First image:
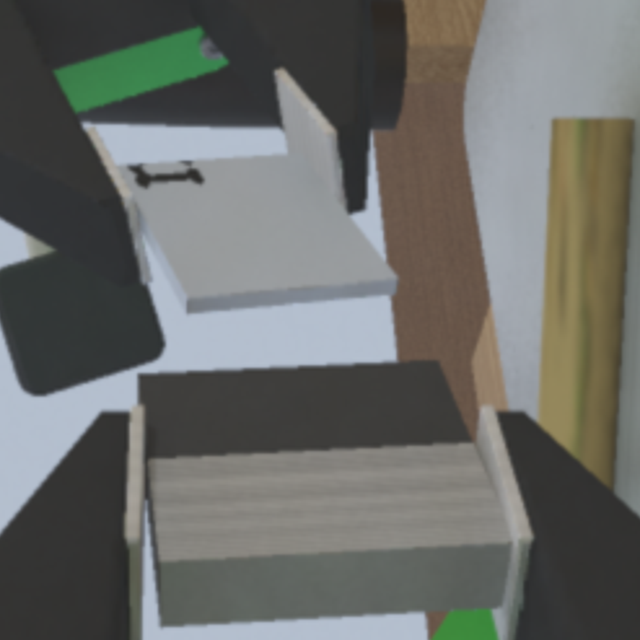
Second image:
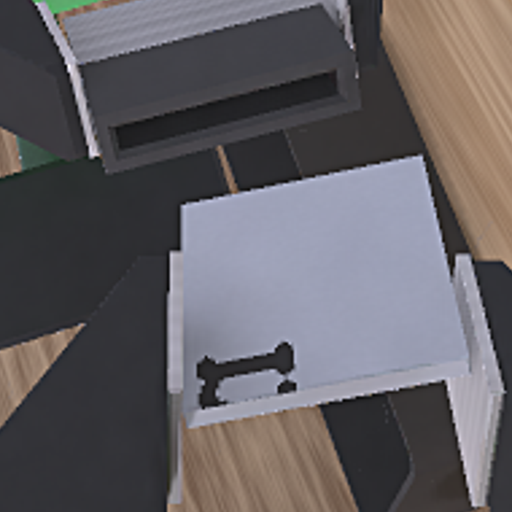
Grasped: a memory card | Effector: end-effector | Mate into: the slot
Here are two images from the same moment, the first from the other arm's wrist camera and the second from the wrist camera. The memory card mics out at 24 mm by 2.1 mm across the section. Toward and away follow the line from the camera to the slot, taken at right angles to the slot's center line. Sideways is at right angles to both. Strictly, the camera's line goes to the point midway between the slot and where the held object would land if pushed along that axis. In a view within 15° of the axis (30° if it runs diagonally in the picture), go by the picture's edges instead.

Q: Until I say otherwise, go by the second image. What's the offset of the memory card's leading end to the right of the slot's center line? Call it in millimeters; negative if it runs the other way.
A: 3.4
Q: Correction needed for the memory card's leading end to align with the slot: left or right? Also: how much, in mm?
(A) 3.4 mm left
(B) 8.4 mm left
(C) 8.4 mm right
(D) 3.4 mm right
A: A
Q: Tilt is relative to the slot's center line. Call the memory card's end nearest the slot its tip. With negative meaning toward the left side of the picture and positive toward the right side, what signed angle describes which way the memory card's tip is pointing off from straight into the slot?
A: +11°
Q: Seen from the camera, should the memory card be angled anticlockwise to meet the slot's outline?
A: No
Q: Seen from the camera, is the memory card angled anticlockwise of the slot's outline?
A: Yes
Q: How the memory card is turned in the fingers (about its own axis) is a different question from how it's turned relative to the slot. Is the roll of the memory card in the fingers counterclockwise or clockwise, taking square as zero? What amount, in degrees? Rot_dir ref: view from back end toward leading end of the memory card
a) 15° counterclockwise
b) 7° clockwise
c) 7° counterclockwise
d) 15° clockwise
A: a
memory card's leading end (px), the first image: [294, 296]
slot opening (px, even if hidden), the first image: [287, 397]
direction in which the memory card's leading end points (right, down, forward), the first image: [0.27, 0.56, -0.78]
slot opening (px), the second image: [229, 113]
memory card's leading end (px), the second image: [303, 187]
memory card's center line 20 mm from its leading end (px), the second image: [316, 307]
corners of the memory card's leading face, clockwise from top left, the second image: [182, 203], [421, 153], [425, 171], [187, 221]
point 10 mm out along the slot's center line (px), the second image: [248, 154]
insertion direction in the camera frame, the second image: [-0.18, -0.51, 0.84]
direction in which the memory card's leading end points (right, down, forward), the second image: [0.00, -0.57, 0.82]
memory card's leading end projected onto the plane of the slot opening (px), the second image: [260, 105]
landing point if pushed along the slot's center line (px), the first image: [323, 395]
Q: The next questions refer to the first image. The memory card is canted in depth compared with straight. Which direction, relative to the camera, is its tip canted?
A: Away from the camera
